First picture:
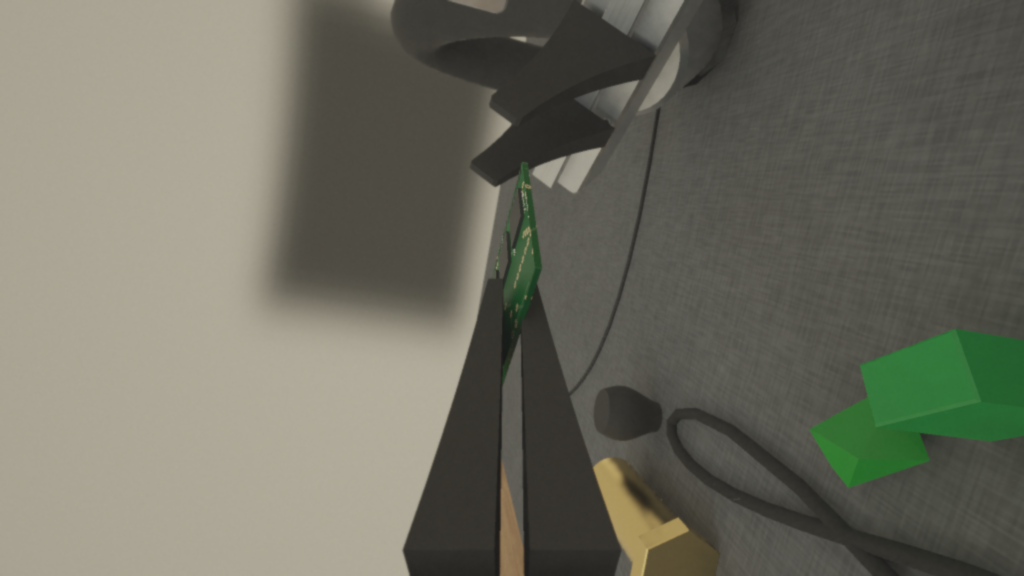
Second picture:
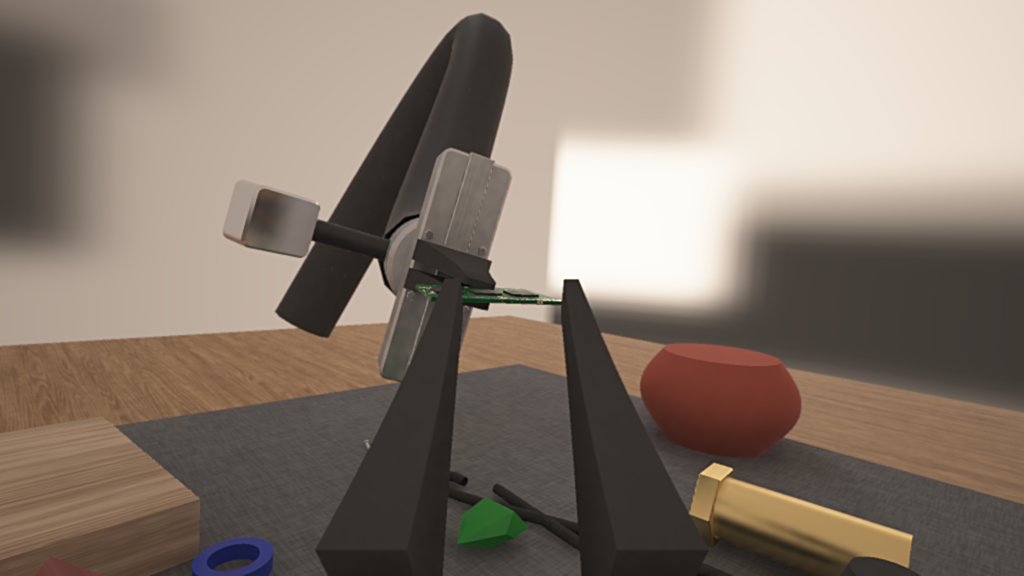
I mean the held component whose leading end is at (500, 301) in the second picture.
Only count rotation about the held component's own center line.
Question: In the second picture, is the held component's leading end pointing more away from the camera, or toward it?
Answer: Toward
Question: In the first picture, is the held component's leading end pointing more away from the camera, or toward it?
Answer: Away
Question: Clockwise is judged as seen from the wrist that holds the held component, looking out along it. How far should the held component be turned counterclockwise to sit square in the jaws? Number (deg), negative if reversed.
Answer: +13
